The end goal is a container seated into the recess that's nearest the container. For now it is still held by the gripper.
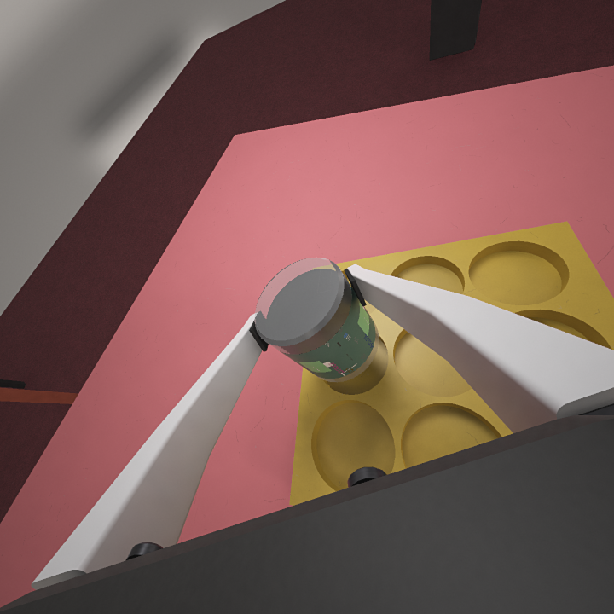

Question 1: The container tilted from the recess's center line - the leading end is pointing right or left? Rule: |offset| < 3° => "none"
Right
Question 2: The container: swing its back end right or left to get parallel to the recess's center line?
Right
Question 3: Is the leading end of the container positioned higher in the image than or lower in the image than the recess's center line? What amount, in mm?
1 mm higher
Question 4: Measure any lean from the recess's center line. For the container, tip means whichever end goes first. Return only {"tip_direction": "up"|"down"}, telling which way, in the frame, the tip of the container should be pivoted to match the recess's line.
{"tip_direction": "up"}
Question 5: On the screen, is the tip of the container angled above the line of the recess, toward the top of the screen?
No
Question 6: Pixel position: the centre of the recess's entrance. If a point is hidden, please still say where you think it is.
(350, 357)
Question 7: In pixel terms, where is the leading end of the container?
(340, 343)
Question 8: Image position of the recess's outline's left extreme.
(317, 361)
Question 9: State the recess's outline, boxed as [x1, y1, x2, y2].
[317, 324, 388, 394]
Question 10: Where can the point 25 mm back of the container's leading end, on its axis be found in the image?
(324, 327)
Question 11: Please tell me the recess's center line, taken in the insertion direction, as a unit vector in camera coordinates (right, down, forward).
[0.38, 0.48, 0.79]
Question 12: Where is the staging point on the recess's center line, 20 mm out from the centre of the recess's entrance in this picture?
(344, 348)
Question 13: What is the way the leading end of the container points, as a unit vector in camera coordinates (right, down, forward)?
[0.50, 0.51, 0.70]
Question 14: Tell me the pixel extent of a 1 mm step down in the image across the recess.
1.2
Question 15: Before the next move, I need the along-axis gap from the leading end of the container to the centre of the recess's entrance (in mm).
29
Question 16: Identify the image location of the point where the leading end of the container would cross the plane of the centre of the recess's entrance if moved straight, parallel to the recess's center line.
(349, 356)
